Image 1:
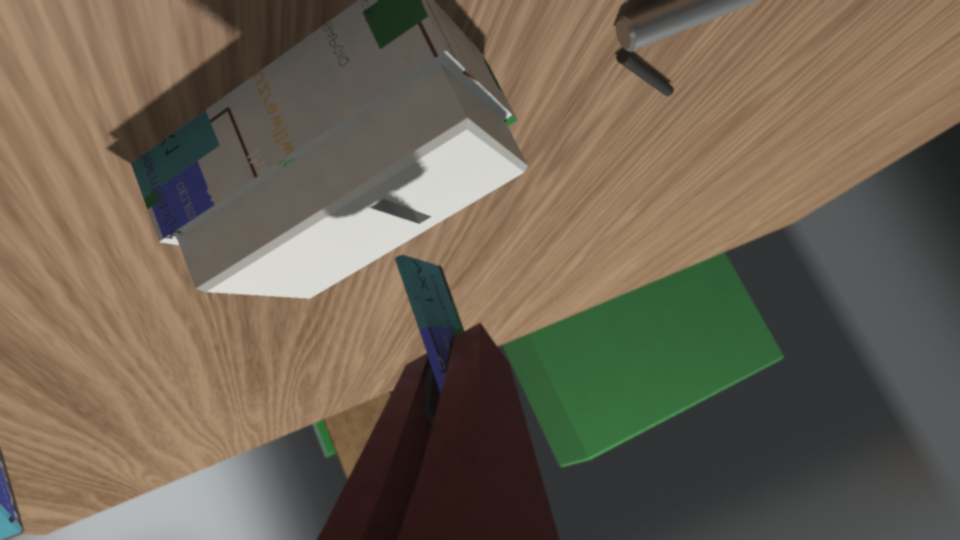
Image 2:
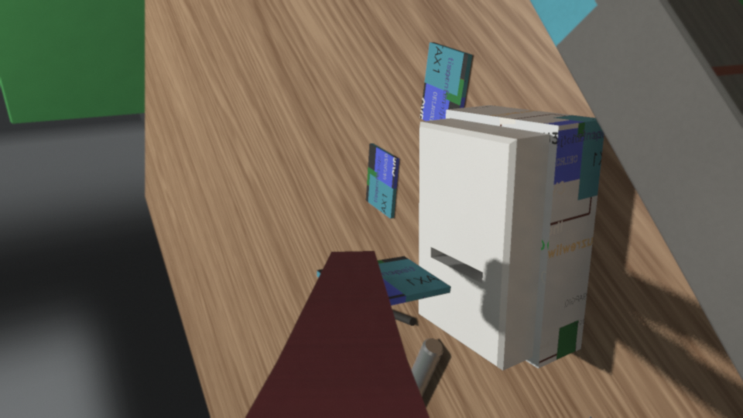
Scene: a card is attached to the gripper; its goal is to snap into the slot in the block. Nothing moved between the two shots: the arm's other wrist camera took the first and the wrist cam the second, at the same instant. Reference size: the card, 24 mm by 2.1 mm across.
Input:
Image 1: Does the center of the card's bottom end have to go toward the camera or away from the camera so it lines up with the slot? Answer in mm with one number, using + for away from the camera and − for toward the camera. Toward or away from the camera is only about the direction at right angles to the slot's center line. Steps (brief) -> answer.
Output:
Image 1: leading end at (419, 261), slot at (402, 212)
Image 2: leading end at (426, 273), slot at (455, 264)
Let g be the gap along the axis, d the offset away from image 1's camera, and s the offset to the right in image 1
s ≈ -1.3 mm
In image 1 it looks 11.7 mm out along the axis: 0.94 g + 0.34 d = 11.7
In image 2 it looks 0.2 mm across the axis (down is positive): -0.76 d + 0.65 s = 0.2
Solving: g = 12.9 mm, d = -1.4 mm
Answer: 1.4
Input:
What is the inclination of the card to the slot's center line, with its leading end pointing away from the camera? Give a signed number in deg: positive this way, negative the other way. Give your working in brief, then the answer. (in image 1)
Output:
Leading end at (419, 261)
20 mm back along its center line: (448, 344)
If it were straight, that would be at (455, 341)
The difference has a component of 0.4 px away from the camera
At about 0.66 px/mm, that's 0.4 / 0.66 = 0.6 mm
Its back end leans asin(0.6 / 20) = 2° that way, so its leading end points toward the camera
Answer: -2
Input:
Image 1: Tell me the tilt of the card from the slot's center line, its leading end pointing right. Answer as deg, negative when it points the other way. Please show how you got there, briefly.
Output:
Leading end at (419, 261)
20 mm back along its center line: (448, 344)
If it were straight, that would be at (455, 341)
The difference has a component of 8.0 px left
At about 4.52 px/mm, that's 8.0 / 4.52 = 1.8 mm
Its back end leans asin(1.8 / 20) = 5° that way, so its leading end points right
Answer: 5
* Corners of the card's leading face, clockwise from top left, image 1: (394, 257), (402, 253), (441, 265), (433, 268)
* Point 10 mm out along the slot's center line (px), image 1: (420, 249)
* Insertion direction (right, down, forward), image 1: [-0.42, -0.88, 0.22]
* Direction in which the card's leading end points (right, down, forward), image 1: [-0.34, -0.92, 0.20]
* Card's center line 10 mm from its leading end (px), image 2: (400, 278)
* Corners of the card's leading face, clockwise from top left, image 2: (404, 255), (451, 286), (450, 292), (404, 261)
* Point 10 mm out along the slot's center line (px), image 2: (430, 271)
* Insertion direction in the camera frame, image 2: [0.85, -0.17, 0.50]
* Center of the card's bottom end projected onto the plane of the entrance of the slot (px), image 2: (458, 263)
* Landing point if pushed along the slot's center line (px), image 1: (397, 212)
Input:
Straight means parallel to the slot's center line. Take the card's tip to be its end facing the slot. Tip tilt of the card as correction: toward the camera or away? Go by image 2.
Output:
As correction, the tip should be tilted 3° toward the camera.
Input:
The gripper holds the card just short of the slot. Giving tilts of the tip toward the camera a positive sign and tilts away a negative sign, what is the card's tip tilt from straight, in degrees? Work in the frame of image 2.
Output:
-3°
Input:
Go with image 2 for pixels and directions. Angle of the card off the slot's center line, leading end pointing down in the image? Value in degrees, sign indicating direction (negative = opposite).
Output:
5
